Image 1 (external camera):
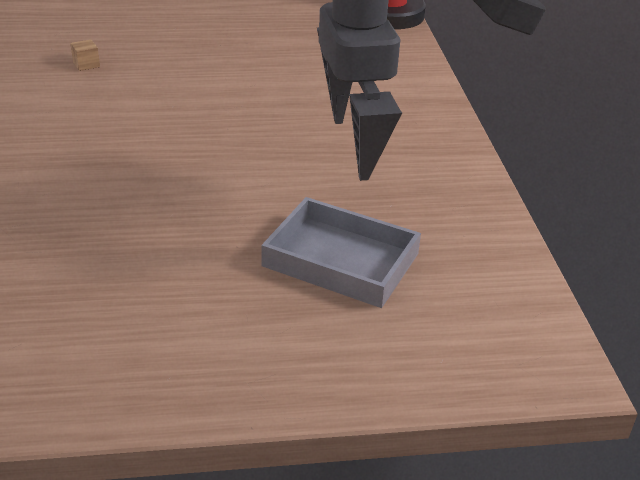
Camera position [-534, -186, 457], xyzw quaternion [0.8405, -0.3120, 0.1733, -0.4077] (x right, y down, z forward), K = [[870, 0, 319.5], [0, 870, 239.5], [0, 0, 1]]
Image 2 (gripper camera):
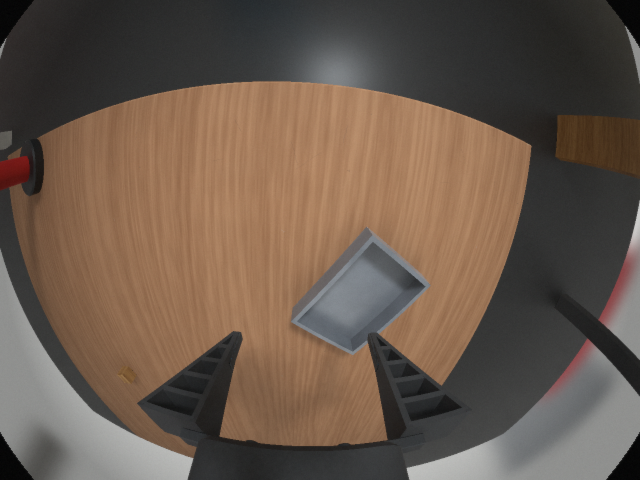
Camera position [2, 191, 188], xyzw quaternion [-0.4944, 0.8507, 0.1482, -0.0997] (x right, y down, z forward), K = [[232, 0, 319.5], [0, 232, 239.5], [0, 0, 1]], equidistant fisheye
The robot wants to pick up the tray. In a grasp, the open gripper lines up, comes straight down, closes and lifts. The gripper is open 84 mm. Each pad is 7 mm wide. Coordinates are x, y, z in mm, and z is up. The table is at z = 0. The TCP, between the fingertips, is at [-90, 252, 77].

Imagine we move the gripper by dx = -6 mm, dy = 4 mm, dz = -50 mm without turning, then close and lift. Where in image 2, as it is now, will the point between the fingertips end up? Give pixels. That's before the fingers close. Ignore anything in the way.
[306, 303]

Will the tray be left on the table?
Yes.

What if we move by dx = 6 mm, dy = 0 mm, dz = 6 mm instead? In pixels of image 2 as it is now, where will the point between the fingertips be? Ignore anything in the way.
[298, 338]

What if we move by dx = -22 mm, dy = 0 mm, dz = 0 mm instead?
[320, 356]

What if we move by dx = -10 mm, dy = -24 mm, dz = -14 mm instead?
[341, 321]

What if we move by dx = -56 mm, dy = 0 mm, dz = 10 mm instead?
[343, 389]
